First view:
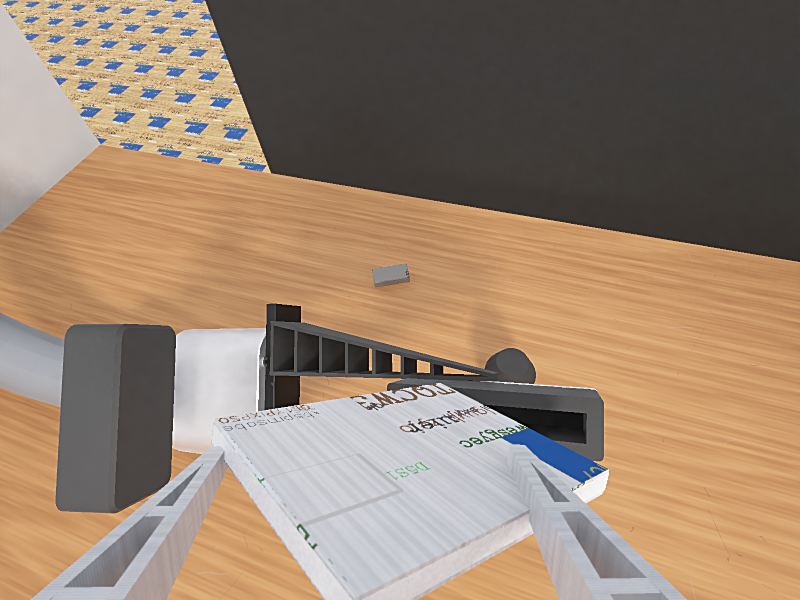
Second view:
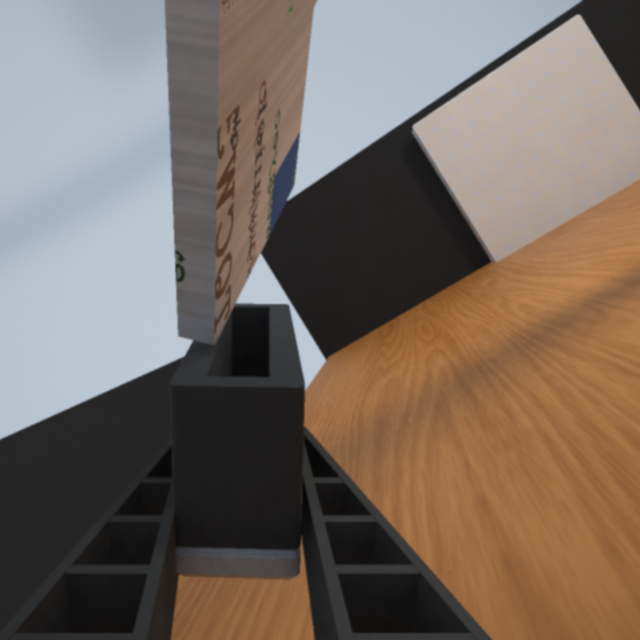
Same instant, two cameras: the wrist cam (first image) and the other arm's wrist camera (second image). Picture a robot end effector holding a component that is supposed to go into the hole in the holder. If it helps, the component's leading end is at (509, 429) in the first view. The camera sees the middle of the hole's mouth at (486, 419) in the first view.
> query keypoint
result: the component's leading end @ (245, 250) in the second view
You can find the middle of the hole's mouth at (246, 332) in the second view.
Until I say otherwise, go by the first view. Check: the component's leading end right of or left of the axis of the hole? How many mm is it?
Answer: right, 9.9 mm

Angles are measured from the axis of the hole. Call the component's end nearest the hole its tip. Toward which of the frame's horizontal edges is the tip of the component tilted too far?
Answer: Toward the top edge

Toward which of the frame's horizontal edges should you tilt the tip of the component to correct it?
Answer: Toward the bottom edge

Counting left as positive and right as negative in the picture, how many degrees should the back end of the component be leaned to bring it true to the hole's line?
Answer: -30°

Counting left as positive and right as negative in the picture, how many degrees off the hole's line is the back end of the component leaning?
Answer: 30°

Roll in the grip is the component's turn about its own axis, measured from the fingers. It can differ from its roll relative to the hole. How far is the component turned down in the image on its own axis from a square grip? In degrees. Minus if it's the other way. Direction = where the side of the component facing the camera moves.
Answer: 13

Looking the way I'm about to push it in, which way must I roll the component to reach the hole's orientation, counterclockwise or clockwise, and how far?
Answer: Counterclockwise, 14°.

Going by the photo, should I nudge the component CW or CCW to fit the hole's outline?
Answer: Nudge it 14° CCW.
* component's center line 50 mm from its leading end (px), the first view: (387, 465)
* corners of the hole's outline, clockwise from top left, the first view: (399, 397), (586, 413), (586, 444), (398, 424)
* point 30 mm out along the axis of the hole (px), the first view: (470, 436)
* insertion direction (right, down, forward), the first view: [0.33, 0.07, 0.94]
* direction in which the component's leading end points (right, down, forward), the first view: [0.76, 0.01, 0.65]
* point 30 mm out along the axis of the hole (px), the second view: (246, 185)
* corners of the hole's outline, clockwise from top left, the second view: (231, 306), (269, 307), (270, 377), (206, 376)
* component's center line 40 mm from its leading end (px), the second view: (256, 59)
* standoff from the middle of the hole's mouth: 16.4 mm
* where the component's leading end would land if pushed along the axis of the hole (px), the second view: (245, 323)
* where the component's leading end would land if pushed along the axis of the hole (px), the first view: (514, 420)
